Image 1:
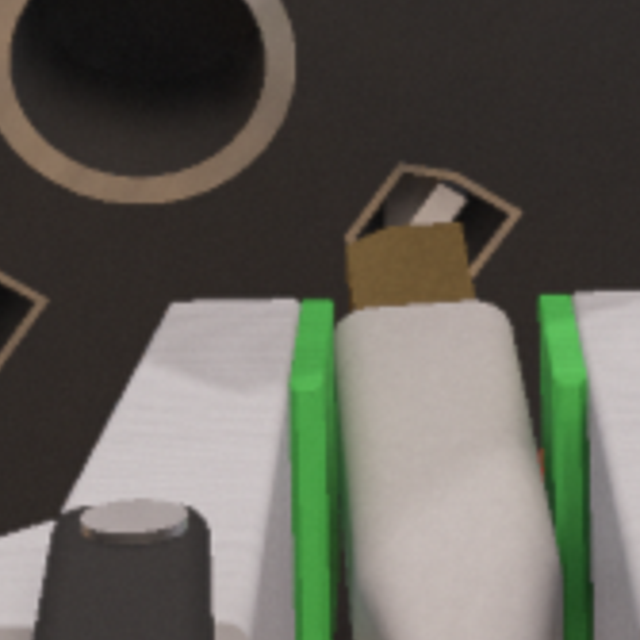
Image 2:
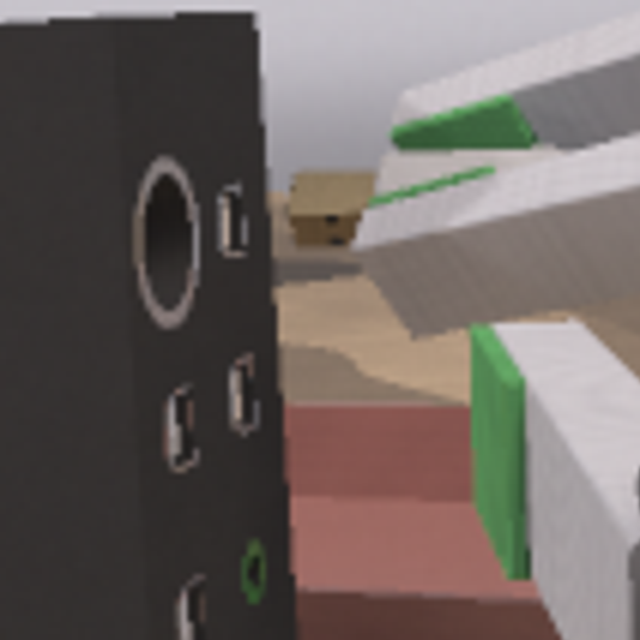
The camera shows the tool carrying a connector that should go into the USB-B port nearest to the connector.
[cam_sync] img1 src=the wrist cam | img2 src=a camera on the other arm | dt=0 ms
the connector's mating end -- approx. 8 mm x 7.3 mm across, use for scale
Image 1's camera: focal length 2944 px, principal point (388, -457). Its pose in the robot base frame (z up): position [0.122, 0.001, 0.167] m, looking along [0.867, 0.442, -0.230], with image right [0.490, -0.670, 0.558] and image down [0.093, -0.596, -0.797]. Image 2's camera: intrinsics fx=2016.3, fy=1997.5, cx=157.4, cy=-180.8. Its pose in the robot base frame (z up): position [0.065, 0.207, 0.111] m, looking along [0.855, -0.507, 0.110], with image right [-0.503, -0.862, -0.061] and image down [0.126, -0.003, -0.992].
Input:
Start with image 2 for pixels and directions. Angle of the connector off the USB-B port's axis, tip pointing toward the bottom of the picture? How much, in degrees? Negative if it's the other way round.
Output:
0.2
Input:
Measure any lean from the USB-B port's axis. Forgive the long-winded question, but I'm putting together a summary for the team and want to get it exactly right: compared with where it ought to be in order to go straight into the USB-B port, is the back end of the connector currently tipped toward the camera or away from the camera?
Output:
Away
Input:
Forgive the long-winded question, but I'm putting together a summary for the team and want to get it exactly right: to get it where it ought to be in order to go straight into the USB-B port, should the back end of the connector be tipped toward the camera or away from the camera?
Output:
Toward
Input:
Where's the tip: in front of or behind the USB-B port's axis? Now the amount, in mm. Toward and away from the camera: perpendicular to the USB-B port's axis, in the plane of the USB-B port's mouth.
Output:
In front, 3 mm
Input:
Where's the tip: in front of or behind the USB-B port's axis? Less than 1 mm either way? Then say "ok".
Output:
In front
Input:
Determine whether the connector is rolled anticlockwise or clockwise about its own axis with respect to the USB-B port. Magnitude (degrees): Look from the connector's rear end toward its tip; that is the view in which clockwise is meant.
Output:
Anticlockwise, 35.5 degrees
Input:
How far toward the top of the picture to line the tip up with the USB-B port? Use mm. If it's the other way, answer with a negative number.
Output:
-1
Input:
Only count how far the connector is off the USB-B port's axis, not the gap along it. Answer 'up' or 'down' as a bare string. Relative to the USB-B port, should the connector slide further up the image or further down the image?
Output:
down
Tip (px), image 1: (404, 276)
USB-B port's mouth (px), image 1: (427, 232)
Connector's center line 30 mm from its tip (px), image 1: (452, 589)
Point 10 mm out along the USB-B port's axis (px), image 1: (432, 312)
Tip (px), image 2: (295, 213)
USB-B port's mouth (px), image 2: (231, 222)
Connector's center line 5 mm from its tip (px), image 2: (332, 212)
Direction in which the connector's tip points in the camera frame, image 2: [-0.95, 0.09, 0.30]
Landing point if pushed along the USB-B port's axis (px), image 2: (223, 215)
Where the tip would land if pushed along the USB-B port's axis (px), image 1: (400, 197)
